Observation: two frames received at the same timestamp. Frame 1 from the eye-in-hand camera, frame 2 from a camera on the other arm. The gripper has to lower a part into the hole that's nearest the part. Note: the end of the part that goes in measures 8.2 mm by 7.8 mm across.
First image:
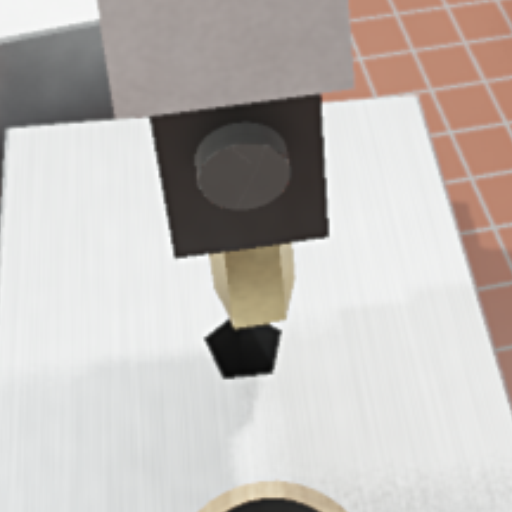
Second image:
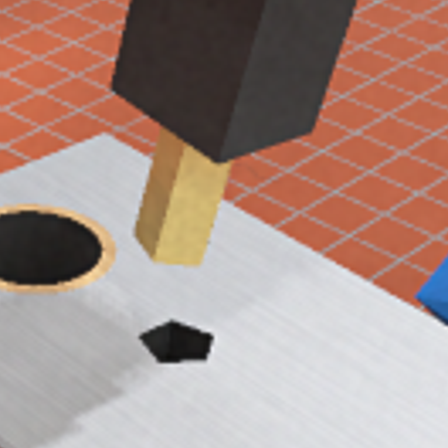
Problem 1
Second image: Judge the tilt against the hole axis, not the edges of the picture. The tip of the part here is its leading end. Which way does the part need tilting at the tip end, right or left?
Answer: Right
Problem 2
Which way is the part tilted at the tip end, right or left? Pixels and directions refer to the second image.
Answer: Left
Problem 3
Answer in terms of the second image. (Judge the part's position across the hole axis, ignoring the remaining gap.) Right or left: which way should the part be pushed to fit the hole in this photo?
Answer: It should be pushed to the right.
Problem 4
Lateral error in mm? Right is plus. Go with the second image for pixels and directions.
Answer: -2.0 mm
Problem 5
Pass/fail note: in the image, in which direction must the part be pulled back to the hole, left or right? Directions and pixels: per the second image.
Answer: Right
